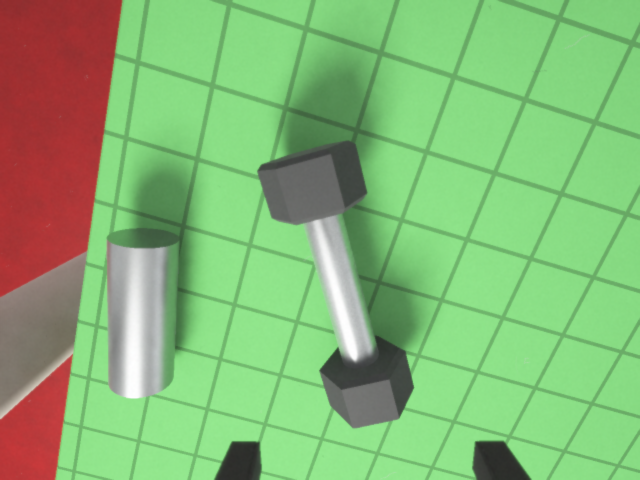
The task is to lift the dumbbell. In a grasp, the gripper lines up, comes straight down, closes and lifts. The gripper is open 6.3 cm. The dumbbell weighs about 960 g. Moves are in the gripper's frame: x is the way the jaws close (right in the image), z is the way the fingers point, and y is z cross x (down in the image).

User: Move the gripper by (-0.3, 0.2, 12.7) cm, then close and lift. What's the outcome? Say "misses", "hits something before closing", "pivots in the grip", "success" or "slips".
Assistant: slips

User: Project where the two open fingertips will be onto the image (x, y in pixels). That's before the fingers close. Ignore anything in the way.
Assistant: (289, 291) and (394, 290)

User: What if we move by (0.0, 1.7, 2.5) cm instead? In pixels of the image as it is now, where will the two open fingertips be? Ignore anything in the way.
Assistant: (274, 439) and (445, 438)

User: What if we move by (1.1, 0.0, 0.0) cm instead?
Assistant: (297, 454) and (510, 454)
